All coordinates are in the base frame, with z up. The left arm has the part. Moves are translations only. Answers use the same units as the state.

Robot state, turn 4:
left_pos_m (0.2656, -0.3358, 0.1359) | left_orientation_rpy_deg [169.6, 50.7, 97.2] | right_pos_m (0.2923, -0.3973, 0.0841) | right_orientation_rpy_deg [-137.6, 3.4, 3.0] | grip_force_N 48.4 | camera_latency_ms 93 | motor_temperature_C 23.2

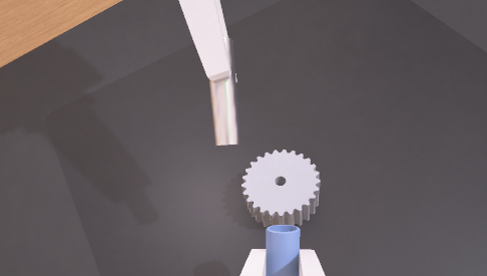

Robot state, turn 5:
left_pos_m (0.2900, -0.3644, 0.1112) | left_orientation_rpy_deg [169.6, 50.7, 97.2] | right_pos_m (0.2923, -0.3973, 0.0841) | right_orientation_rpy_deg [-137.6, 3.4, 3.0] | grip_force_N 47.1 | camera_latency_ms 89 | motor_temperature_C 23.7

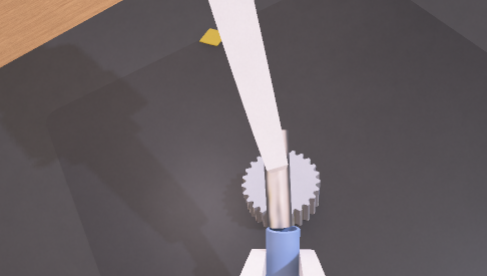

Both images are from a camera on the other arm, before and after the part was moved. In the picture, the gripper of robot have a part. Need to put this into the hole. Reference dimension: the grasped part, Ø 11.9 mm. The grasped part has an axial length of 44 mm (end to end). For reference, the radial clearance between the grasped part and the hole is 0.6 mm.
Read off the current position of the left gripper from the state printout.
(0.2900, -0.3644, 0.1112)
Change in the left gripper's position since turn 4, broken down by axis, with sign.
(0.0244, -0.0286, -0.0247)
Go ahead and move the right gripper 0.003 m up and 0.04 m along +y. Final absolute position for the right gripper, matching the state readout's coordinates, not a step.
(0.2923, -0.3573, 0.0871)
